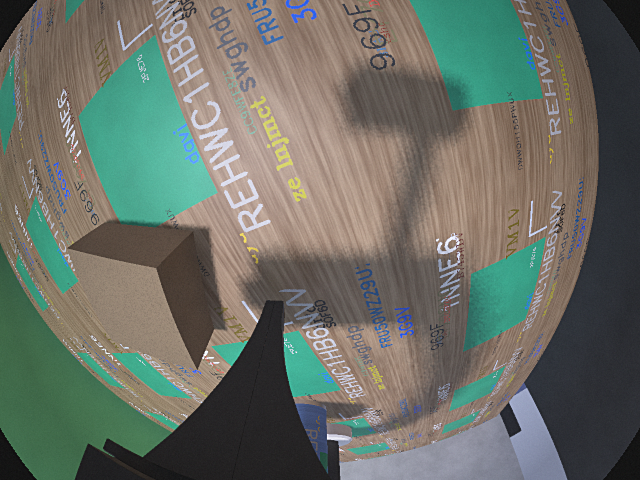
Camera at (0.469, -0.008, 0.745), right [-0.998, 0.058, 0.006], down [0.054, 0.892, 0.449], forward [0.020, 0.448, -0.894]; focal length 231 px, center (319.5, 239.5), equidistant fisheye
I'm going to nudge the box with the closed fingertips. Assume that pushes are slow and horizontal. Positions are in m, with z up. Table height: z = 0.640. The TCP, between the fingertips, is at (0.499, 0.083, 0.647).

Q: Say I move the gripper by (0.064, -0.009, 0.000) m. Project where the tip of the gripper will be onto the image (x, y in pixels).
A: (180, 293)

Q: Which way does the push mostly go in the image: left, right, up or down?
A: left

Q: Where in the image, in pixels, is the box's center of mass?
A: (141, 295)

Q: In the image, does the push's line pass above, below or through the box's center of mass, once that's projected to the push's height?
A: Through it

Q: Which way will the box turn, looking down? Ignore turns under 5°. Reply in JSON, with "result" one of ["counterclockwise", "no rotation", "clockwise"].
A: {"result": "no rotation"}
